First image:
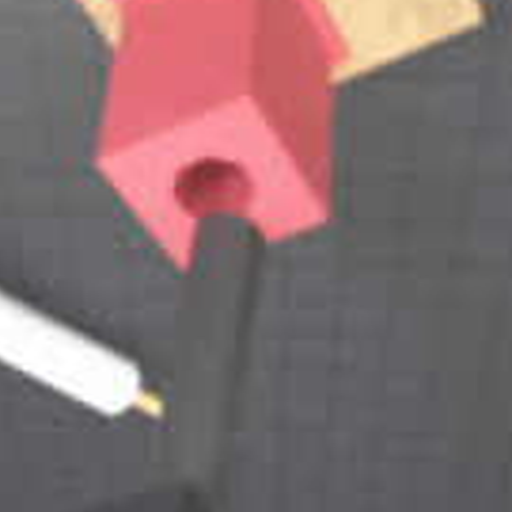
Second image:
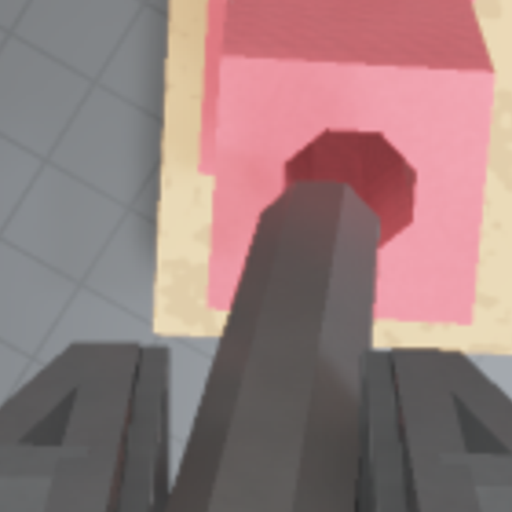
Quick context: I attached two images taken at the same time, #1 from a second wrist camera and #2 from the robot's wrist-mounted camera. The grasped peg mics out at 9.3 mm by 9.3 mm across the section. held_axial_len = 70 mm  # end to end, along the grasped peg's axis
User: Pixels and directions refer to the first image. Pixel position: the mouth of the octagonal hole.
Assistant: (214, 190)

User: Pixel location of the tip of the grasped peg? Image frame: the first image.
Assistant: (229, 236)

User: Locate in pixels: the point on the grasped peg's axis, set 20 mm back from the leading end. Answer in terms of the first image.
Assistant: (206, 370)

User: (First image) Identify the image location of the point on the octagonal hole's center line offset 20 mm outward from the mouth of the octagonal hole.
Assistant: (202, 307)

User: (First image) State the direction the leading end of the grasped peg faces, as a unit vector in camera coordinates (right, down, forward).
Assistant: [0.15, -0.90, 0.40]

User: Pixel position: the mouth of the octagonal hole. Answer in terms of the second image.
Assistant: (348, 192)

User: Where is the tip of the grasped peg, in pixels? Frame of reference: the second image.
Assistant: (319, 240)

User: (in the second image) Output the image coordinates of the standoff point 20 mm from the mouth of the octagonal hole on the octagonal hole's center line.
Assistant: (358, 305)

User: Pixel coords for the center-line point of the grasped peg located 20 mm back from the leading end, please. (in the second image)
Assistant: (302, 326)

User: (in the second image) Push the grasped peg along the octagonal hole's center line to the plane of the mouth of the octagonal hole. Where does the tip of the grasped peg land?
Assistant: (317, 206)

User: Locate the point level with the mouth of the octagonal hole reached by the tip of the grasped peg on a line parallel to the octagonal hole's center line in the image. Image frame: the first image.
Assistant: (232, 199)

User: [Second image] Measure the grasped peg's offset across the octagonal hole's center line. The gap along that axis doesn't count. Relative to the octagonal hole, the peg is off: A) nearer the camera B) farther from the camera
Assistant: B

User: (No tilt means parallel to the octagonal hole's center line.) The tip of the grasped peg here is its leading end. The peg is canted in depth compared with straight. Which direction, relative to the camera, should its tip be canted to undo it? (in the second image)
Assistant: Toward the camera

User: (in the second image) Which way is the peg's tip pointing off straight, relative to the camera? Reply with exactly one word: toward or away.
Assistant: away

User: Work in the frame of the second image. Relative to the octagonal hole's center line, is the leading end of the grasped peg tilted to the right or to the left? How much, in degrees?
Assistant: 3.8 degrees right
